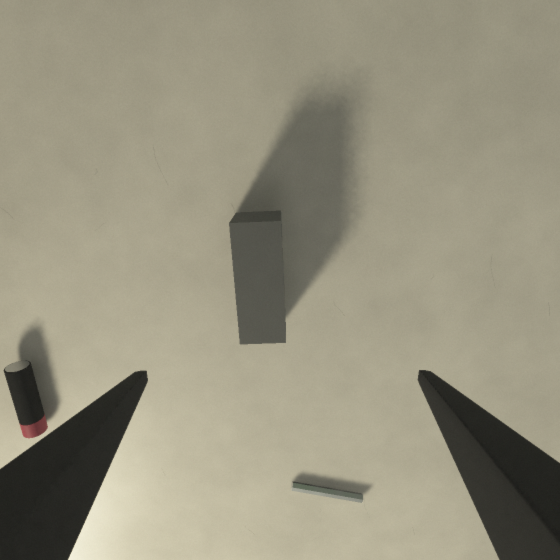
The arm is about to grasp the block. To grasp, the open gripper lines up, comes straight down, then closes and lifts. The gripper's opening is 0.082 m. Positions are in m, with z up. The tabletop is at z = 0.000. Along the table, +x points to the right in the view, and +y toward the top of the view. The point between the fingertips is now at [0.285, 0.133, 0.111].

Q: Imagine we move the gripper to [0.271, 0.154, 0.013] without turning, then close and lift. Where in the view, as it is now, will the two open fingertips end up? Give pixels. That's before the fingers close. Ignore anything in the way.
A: [179, 233] and [333, 232]

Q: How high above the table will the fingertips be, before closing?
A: 0.013 m

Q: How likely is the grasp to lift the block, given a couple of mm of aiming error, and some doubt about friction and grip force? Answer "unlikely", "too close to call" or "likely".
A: likely

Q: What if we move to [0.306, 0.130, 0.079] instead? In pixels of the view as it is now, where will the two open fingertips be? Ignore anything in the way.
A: [231, 335] and [443, 334]

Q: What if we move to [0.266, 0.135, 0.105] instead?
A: [94, 358] and [352, 357]

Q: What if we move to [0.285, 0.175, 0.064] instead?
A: [175, 211] and [389, 210]

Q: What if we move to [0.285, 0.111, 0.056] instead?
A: [193, 346] and [371, 346]

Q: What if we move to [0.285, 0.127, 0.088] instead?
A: [170, 351] and [394, 351]
